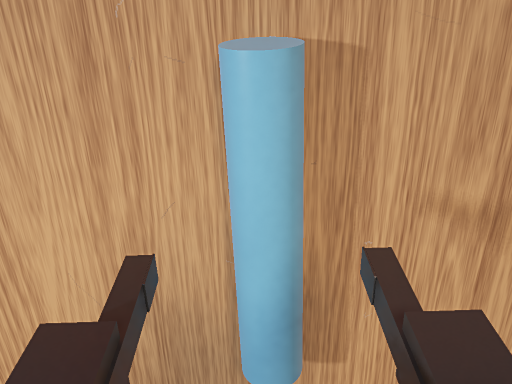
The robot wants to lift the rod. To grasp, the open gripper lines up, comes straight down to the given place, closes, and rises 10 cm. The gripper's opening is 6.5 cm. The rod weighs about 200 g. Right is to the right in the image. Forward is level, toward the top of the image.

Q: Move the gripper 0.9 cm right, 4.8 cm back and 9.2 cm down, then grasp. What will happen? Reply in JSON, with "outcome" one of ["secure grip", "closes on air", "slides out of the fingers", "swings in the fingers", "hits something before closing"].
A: {"outcome": "secure grip"}

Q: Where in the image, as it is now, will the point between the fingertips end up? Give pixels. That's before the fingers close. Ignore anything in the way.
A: (272, 238)

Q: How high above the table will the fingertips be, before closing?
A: 1.7 cm

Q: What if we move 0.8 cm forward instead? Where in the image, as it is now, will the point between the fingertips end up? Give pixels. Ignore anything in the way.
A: (258, 242)

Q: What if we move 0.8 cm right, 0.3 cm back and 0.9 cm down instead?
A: (281, 253)

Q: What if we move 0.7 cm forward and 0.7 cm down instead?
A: (258, 231)
